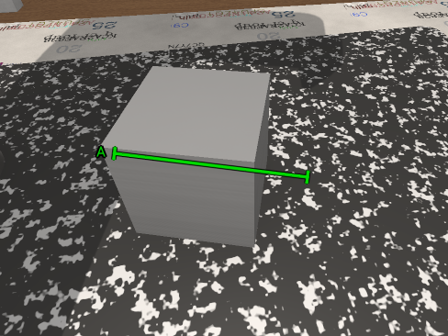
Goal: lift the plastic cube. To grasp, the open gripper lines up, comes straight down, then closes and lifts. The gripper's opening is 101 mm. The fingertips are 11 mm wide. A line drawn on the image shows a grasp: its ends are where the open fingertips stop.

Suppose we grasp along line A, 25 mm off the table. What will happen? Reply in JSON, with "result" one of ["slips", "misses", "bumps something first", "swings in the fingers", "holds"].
{"result": "holds"}
